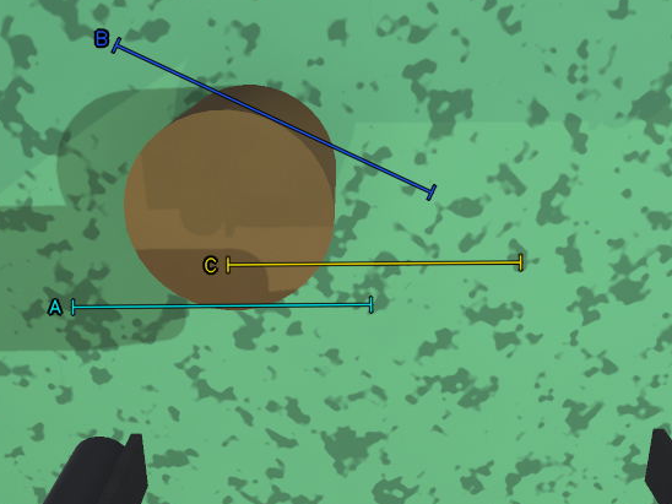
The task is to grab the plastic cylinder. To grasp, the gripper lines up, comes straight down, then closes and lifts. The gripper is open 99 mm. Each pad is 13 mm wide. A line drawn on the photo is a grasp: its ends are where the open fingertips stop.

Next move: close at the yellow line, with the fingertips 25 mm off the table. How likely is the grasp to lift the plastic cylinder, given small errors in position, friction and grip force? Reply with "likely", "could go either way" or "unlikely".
unlikely
